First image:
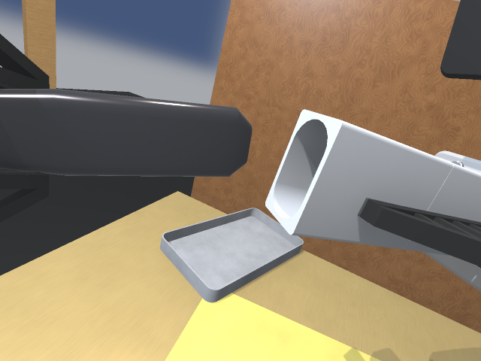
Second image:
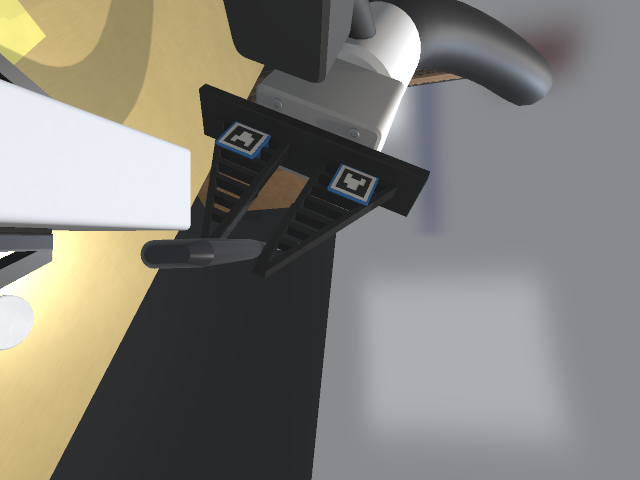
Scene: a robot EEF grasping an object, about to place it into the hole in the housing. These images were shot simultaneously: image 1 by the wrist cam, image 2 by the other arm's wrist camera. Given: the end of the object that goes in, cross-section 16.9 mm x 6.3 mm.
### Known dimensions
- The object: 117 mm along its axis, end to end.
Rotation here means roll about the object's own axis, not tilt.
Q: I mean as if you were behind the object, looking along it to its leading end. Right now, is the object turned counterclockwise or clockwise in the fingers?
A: clockwise
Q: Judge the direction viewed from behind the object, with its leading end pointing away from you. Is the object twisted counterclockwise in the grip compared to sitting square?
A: no
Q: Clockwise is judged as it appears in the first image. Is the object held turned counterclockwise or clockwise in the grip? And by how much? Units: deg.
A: clockwise, 25°
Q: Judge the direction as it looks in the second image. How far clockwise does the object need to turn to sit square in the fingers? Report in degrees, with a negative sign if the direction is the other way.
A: 25
